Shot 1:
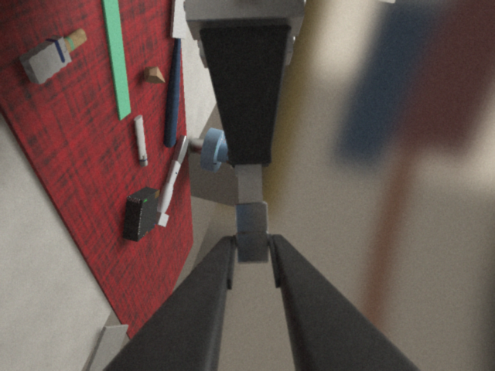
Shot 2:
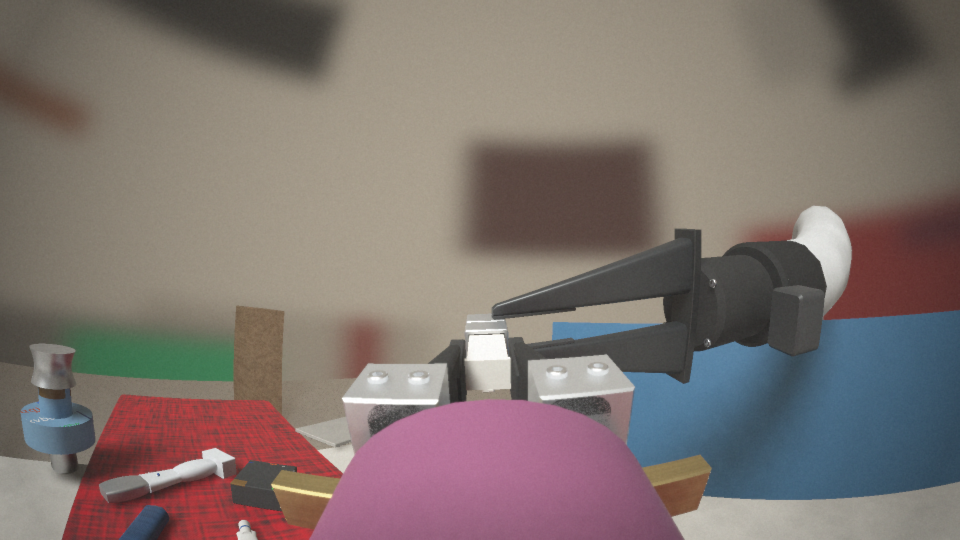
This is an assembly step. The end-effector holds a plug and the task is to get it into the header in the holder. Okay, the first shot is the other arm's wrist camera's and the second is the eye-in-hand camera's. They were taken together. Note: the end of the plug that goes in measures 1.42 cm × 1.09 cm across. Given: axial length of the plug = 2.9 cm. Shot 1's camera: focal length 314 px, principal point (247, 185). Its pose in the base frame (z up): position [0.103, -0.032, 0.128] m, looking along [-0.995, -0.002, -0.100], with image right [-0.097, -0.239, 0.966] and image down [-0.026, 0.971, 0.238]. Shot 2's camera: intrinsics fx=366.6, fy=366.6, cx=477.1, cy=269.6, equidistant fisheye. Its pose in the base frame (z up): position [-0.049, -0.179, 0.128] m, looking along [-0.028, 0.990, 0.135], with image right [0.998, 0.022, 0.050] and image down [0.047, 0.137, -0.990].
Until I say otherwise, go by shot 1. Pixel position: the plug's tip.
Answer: (250, 202)

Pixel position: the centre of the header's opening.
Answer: (250, 202)

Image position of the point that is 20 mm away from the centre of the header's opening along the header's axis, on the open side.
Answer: (249, 161)

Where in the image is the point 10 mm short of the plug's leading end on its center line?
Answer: (250, 181)

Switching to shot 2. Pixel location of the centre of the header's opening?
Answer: (486, 346)

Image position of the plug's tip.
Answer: (486, 347)

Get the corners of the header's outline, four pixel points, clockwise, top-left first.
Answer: (468, 334), (504, 333), (504, 358), (469, 360)

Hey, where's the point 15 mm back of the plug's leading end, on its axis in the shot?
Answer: (487, 360)

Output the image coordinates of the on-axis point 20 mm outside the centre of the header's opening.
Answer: (487, 365)

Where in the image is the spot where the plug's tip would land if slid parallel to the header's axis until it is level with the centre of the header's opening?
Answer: (486, 346)

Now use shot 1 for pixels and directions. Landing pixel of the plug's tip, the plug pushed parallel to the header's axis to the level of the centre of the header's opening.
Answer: (250, 202)
